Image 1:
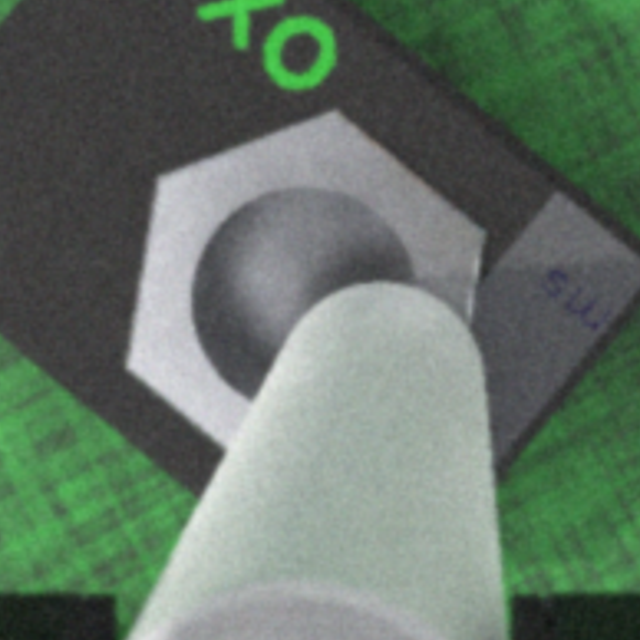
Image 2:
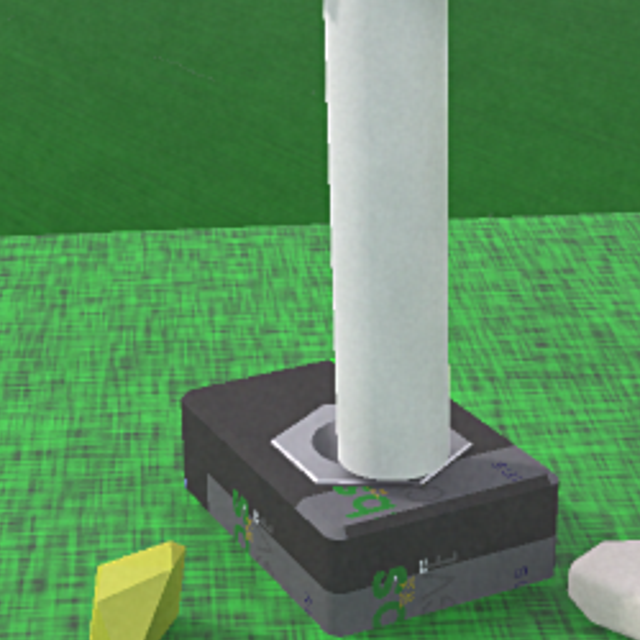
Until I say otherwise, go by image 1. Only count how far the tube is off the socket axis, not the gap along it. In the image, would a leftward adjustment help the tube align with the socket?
Yes
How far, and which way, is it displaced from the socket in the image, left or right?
7.1 mm right
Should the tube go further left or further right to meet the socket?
left
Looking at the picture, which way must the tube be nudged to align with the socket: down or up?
Up
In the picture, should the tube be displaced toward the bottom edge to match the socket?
No
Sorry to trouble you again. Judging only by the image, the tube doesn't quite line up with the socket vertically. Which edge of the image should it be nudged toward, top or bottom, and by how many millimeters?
Top, 7.5 mm
